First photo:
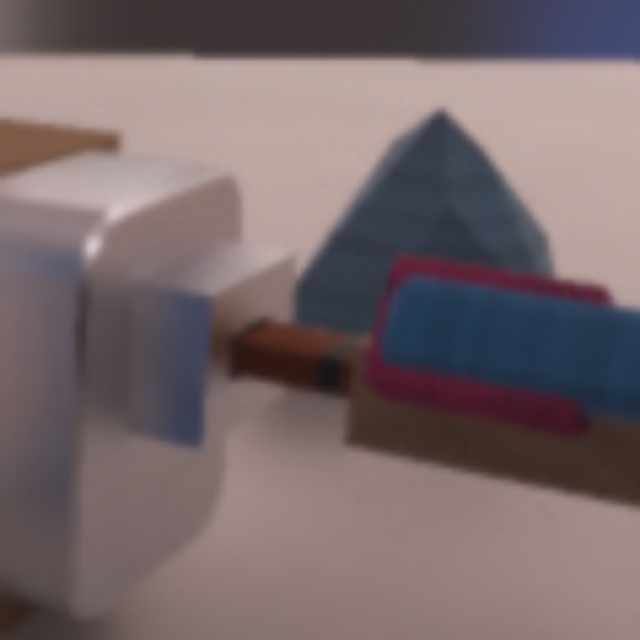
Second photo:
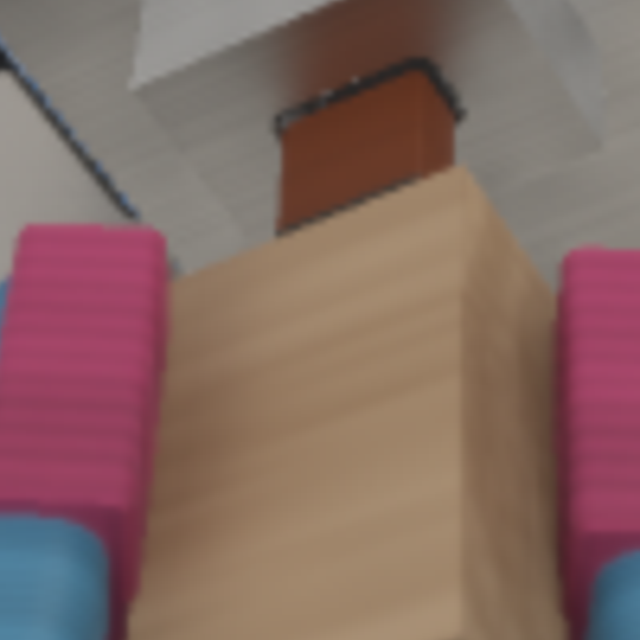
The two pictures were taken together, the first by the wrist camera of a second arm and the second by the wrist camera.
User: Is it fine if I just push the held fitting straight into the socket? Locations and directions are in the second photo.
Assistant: Yes. It's lined up and straight, so push it straight in.

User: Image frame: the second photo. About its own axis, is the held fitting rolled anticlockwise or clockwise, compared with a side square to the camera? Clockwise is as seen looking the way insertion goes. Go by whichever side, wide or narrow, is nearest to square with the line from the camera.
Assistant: Anticlockwise

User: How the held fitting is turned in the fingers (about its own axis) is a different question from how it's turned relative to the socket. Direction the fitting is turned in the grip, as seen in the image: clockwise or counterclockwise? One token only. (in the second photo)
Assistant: counterclockwise

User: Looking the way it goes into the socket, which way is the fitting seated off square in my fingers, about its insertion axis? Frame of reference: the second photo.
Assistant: Counterclockwise
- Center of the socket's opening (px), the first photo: (251, 347)
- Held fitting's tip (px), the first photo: (252, 348)
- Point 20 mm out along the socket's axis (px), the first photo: (453, 385)
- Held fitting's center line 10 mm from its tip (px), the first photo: (350, 366)
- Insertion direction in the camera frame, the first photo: [-0.84, -0.21, 0.50]
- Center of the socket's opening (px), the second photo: (368, 118)
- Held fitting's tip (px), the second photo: (368, 120)
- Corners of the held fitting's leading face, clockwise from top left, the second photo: (284, 125), (419, 68), (452, 116), (318, 171)
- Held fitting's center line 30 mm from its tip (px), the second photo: (349, 548)
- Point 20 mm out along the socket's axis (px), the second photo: (355, 388)
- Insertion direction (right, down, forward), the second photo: [0.09, -0.67, 0.74]
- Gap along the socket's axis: 0.2 mm
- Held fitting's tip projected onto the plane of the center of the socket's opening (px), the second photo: (368, 118)
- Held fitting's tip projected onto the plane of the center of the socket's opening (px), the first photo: (251, 347)
